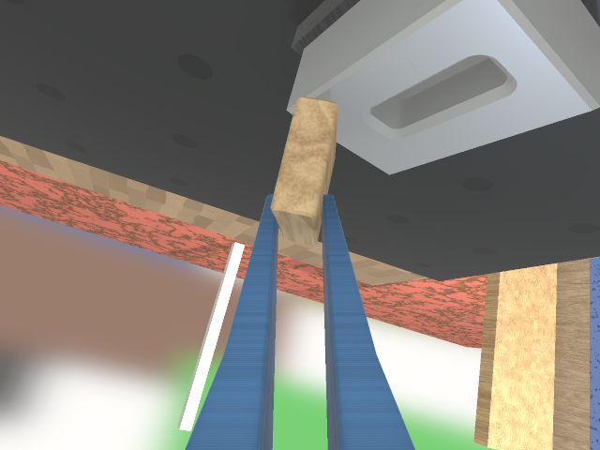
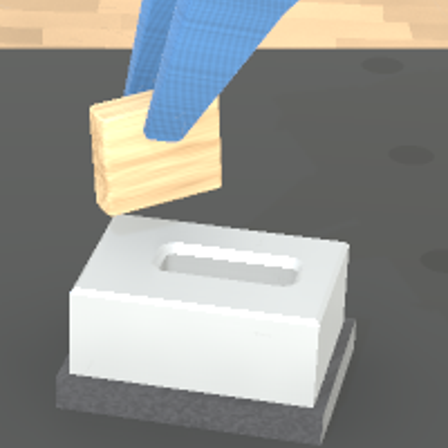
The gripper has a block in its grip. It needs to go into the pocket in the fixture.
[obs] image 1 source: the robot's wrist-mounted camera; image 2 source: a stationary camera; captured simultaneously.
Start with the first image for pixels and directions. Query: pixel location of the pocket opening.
(430, 104)
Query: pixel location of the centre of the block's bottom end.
(318, 131)
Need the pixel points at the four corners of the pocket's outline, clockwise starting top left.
(365, 117), (481, 58), (511, 88), (393, 137)
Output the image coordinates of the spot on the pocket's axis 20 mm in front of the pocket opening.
(417, 190)
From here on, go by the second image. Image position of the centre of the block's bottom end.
(159, 195)
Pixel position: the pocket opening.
(228, 264)
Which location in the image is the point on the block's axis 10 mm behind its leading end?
(157, 153)
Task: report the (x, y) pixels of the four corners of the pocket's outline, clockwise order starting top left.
(167, 245), (299, 262), (290, 283), (157, 266)
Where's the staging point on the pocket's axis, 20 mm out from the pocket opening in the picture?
(232, 178)
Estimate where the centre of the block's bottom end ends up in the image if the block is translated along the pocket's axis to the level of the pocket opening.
(158, 225)
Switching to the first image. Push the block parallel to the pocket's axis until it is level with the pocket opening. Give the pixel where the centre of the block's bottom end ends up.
(325, 104)
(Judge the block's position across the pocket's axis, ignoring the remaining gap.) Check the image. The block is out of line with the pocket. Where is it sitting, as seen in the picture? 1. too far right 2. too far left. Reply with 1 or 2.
2
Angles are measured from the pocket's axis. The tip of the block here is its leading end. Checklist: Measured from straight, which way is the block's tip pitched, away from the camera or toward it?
The tip is pitched 5° toward the camera.
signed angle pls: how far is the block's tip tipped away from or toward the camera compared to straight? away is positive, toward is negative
-5°
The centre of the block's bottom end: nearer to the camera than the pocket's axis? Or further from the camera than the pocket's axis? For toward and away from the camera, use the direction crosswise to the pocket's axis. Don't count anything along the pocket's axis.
further
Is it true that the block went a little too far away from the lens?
Yes
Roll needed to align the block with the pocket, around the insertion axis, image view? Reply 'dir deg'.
cw 38
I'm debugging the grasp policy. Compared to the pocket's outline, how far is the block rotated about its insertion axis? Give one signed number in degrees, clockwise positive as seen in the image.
-38°
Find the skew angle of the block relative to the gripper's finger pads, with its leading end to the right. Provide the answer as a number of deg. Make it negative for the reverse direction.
12
